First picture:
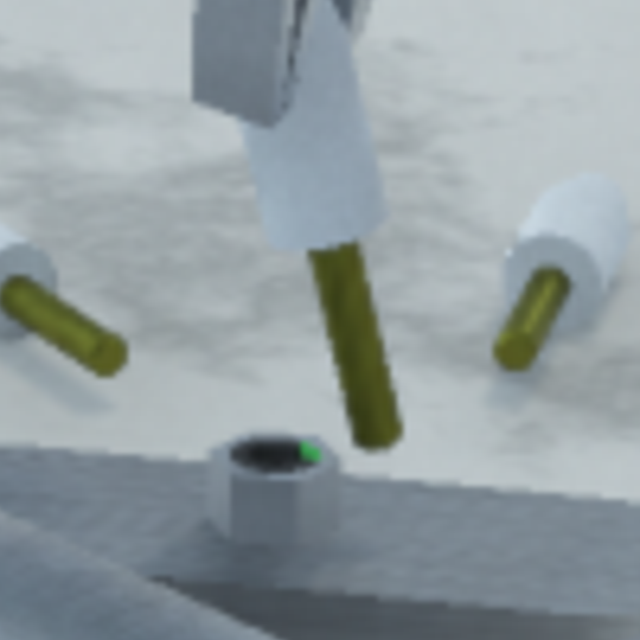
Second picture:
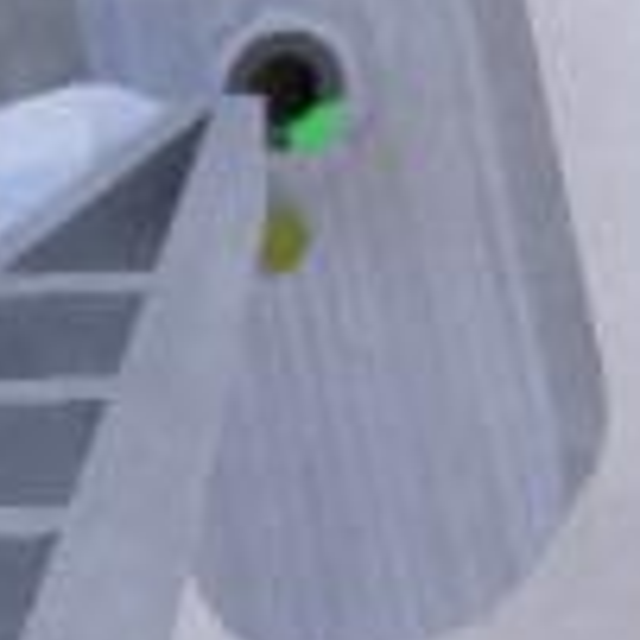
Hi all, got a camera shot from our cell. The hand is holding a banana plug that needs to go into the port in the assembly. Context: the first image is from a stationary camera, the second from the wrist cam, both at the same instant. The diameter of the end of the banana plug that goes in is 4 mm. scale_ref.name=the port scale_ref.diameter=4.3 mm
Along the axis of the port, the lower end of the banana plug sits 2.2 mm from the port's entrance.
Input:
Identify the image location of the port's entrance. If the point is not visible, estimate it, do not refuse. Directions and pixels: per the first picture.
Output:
(275, 455)
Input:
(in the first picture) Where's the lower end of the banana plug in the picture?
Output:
(380, 445)
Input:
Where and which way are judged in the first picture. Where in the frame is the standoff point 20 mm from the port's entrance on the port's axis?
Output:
(281, 209)
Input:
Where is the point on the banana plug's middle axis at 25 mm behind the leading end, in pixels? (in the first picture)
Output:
(307, 139)
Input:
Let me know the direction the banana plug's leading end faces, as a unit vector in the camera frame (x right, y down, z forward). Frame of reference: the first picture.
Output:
[0.22, 0.91, 0.36]
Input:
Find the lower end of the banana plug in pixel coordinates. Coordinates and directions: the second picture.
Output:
(278, 242)
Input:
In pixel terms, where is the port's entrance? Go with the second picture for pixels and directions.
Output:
(284, 90)
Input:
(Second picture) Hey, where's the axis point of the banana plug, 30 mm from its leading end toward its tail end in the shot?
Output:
(96, 187)
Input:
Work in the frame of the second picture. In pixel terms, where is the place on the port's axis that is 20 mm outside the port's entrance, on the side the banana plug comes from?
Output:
(197, 128)
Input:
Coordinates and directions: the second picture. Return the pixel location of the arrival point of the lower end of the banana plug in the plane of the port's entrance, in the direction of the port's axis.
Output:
(287, 236)
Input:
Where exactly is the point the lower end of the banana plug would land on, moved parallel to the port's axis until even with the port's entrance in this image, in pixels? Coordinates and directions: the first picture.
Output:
(379, 472)
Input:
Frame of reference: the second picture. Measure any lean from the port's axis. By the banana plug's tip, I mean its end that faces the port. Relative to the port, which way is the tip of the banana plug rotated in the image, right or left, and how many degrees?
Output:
Right, 5.1 degrees
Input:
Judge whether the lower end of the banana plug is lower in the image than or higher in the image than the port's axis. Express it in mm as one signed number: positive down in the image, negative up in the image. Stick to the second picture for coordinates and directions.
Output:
8.4
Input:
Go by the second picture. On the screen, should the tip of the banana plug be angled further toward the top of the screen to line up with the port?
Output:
Yes
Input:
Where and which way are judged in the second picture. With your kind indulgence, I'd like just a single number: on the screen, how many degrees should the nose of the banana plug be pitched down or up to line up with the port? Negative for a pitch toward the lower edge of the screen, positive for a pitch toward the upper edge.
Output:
+13.1°
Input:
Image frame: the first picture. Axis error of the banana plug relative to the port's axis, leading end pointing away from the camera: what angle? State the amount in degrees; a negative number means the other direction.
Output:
-0.7
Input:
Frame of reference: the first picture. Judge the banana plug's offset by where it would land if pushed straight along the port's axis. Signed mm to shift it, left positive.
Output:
7.9 mm
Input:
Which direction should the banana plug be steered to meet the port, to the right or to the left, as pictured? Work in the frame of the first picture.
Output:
It should be steered to the left.
